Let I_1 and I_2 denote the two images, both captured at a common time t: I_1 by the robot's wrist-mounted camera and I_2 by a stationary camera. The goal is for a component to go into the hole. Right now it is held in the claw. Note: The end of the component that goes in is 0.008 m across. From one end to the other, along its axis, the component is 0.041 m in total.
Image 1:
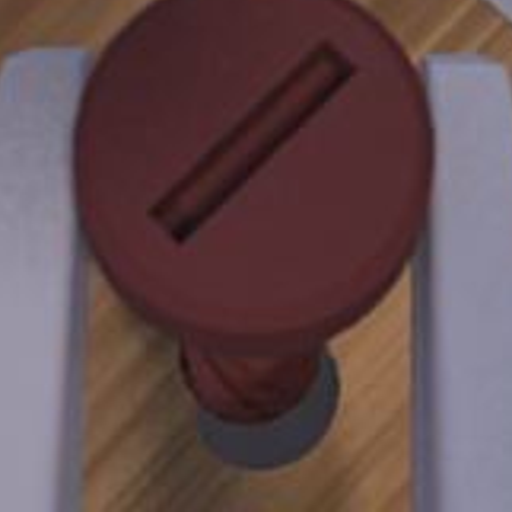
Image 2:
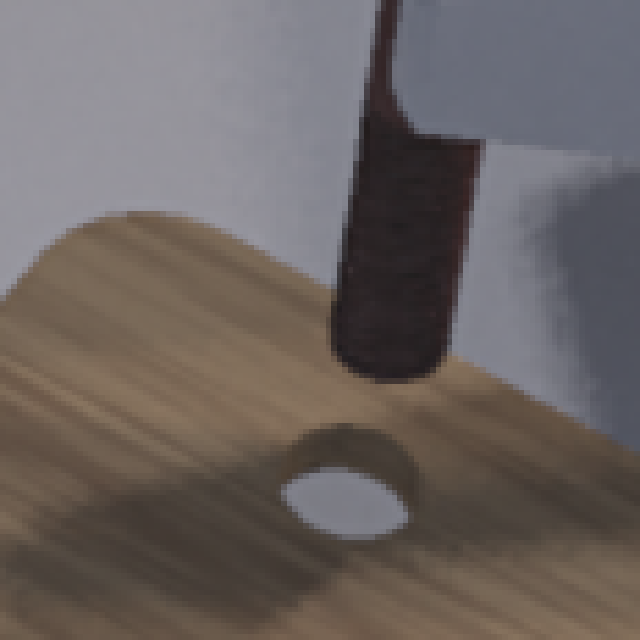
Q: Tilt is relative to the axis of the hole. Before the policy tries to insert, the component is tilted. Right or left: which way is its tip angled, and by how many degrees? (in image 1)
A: Left, 7.0 degrees

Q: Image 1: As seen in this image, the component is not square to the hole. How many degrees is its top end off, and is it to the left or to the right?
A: 7.0 degrees, to the right

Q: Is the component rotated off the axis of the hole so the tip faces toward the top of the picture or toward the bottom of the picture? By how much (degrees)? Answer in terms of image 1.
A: 0.0°

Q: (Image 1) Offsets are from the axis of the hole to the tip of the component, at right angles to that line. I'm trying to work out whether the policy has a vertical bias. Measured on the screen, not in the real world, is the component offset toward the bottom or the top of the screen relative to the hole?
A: Bottom

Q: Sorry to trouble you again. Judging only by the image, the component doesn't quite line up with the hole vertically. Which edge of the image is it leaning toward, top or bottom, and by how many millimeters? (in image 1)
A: Bottom, 0.7 mm
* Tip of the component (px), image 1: (249, 354)
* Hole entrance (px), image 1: (262, 387)
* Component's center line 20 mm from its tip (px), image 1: (251, 265)
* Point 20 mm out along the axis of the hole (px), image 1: (219, 311)
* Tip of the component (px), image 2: (387, 345)
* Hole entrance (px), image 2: (351, 480)
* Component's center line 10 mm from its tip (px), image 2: (407, 226)
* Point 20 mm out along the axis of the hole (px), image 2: (397, 278)
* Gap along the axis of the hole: 12.6 mm
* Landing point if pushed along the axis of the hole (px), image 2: (358, 470)
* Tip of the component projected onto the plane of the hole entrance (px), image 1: (274, 399)
